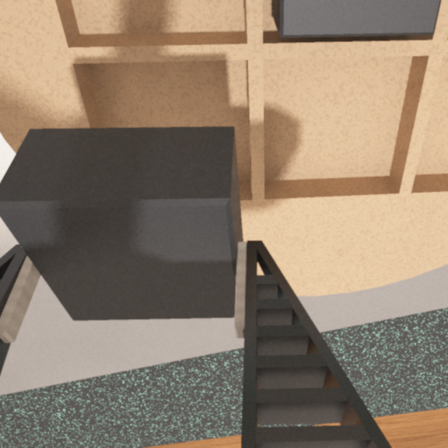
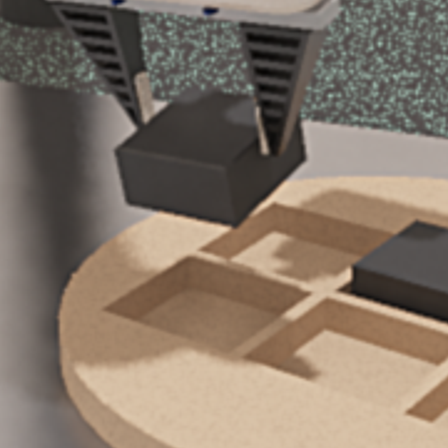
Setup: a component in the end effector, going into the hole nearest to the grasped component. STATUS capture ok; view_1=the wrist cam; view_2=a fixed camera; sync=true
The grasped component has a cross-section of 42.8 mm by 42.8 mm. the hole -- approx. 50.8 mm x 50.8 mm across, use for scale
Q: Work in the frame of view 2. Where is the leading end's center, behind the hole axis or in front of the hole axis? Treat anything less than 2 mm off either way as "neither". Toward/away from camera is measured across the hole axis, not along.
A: behind
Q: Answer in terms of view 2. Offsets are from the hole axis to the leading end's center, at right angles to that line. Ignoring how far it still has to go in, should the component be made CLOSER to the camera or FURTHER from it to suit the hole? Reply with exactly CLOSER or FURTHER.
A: CLOSER
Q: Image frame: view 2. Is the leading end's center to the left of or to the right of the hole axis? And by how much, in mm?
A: right, 3.1 mm
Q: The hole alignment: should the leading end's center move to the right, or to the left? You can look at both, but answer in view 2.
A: left
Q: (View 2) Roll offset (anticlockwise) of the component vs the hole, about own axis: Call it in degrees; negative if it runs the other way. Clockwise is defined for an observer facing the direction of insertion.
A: 0.6
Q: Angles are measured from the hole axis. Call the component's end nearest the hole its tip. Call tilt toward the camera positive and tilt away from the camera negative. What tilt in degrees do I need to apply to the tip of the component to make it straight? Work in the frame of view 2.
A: +7.5°
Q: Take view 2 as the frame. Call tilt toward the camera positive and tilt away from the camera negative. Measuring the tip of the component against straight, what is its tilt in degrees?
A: -7.5°
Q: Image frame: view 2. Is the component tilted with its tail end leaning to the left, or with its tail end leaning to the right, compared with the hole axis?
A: left
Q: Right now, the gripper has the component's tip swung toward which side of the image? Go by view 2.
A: Right
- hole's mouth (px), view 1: [173, 140]
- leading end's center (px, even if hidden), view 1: [153, 195]
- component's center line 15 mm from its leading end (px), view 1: [143, 243]
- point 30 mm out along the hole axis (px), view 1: [162, 190]
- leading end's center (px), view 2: [216, 184]
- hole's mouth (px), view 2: [207, 301]
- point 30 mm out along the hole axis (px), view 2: [207, 220]
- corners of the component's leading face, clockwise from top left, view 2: [130, 206], [199, 144], [304, 163], [236, 229]
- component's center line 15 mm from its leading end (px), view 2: [209, 145]
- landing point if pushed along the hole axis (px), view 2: [216, 295]
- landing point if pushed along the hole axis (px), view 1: [170, 124]
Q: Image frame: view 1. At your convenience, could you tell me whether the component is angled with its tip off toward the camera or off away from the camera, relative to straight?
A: Toward
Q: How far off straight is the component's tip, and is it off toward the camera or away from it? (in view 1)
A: 11.6°, toward the camera
